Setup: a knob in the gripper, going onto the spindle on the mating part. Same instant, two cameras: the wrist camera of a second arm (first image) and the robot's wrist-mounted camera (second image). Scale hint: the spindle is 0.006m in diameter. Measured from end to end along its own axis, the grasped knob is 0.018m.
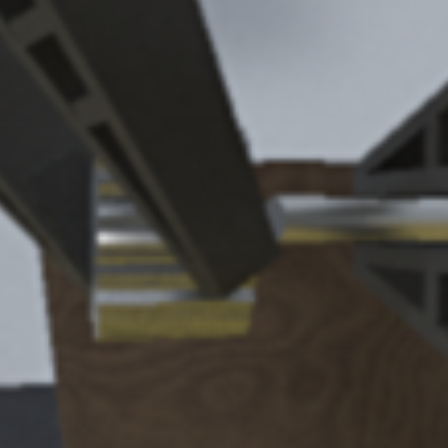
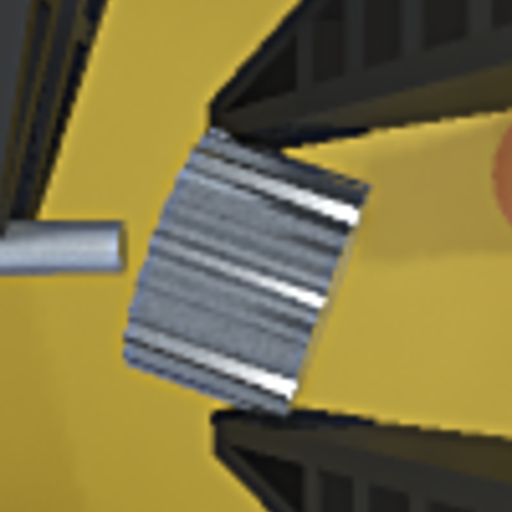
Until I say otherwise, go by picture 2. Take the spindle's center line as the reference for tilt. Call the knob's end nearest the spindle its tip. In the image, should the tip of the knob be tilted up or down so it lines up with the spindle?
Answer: down
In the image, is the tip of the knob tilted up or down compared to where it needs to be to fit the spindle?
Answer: up
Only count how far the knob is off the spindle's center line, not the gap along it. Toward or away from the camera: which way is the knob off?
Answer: Away from the camera
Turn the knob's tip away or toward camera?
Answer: toward
